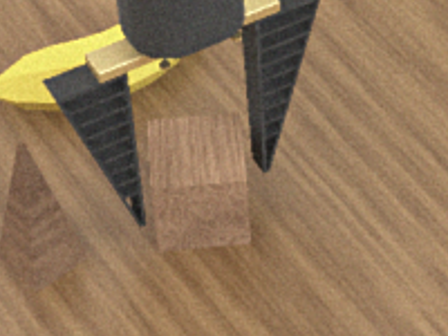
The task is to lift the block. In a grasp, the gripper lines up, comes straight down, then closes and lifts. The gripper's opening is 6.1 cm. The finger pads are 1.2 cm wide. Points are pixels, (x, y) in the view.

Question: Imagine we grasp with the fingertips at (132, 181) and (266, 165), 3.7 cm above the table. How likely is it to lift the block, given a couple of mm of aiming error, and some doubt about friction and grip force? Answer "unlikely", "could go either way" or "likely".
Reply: likely
